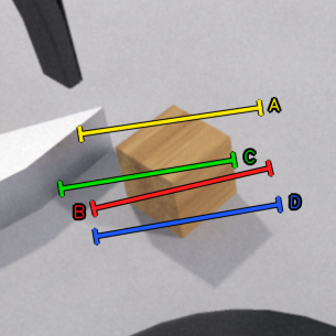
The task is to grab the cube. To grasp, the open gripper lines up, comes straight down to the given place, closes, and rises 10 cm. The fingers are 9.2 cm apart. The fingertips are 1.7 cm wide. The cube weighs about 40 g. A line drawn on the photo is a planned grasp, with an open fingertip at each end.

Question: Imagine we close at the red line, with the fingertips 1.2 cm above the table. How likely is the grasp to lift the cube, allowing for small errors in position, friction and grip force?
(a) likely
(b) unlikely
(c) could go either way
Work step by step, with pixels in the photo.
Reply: Open fingertips: (93, 208) and (269, 168)
Way in: clear.
The fingers overlap it by 2.8 cm from their tips.
Width at the pads: 5.4 cm
Once gripped, the pads press on it about 10° from head-on.
Weight: about 40 g
Center of mass: (178, 170), 0.6 cm horizontally from the middle of where it's gripped
The pads can hold that.
Answer: a
